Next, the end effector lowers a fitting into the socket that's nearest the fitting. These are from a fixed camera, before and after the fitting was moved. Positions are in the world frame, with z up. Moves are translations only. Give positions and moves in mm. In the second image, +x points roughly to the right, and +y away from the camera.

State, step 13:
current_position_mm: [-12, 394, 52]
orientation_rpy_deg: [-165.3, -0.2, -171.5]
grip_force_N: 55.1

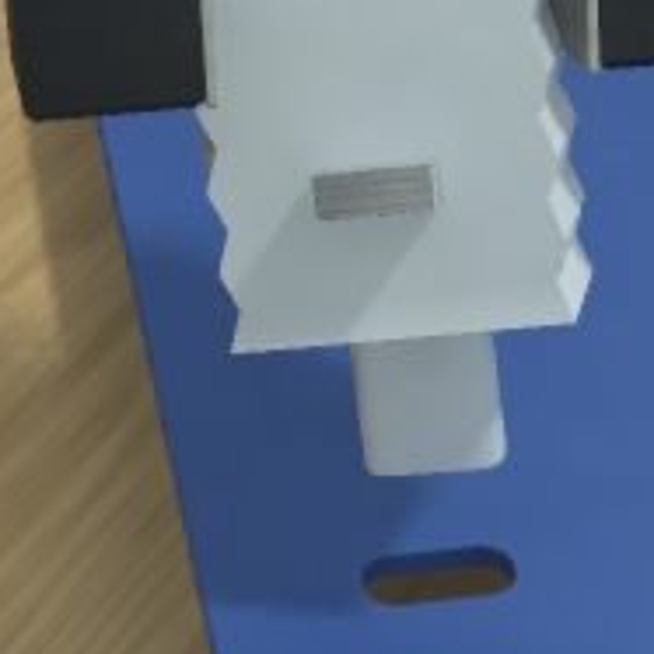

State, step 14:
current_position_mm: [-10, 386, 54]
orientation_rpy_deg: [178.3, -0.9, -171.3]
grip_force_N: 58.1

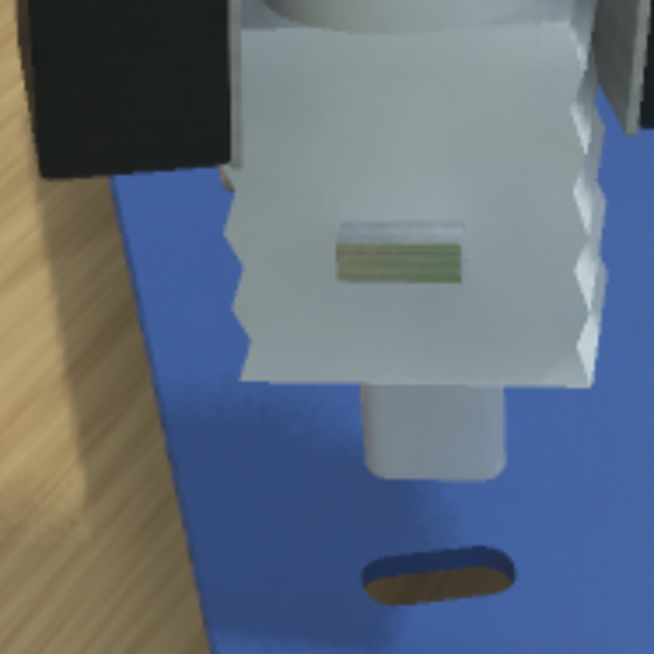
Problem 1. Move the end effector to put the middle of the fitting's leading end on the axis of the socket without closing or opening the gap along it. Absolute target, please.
[-10, 386, 54]

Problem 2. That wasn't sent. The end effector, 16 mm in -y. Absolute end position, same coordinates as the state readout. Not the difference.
[-10, 370, 54]
